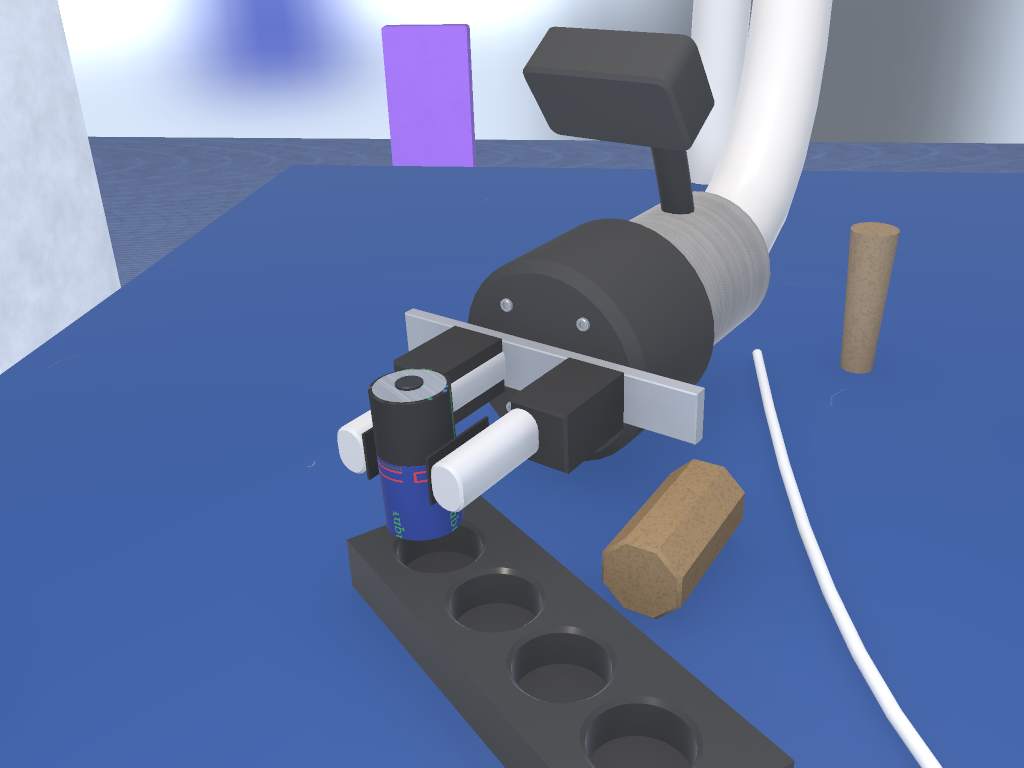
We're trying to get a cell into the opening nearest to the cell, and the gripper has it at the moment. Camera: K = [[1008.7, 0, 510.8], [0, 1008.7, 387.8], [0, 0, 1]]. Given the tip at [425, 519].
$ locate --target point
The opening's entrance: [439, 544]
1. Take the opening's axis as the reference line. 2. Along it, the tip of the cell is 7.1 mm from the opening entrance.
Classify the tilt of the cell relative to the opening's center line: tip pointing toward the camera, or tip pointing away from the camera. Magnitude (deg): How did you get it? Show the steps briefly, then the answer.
If it were straight, the cell would be seen about 56° from end-on
It's seen about 57° from end-on
Its top leans 57 - 56 = 1° away from the camera, so its tip points toward the camera
So: Toward, 1°
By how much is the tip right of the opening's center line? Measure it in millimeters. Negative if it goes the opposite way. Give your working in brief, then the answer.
Tip at [425, 519], opening at [439, 544]
Gap along the axis ≈ 7.1 mm
Pushed straight in, it lands at [426, 536]
Its miss has a component of 12.3 px left
Scale that way ≈ 2.99 px/mm
Offset = 12.3 / 2.99 = 4.1 mm
So: -4.1
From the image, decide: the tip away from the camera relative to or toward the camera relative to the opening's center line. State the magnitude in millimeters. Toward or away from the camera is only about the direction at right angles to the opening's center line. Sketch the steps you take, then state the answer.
Tip at [425, 519], opening at [439, 544]
Gap along the axis ≈ 7.1 mm
Pushed straight in, it lands at [426, 536]
Its miss has a component of 8.6 px away from the camera
Scale that way ≈ 1.73 px/mm
Offset = 8.6 / 1.73 = 5.0 mm
So: Away, 5.0 mm
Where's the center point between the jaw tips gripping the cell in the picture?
[396, 469]
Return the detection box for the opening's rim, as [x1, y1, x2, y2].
[396, 520, 481, 570]
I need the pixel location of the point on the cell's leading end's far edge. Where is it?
[423, 499]
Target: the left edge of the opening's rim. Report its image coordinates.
[396, 548]
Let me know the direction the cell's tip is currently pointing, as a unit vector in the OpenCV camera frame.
[0.06, 0.90, 0.43]
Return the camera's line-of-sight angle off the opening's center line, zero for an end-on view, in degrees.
55°
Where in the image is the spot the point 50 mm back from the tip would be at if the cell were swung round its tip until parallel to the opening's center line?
[413, 386]
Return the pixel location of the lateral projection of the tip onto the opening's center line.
[438, 526]
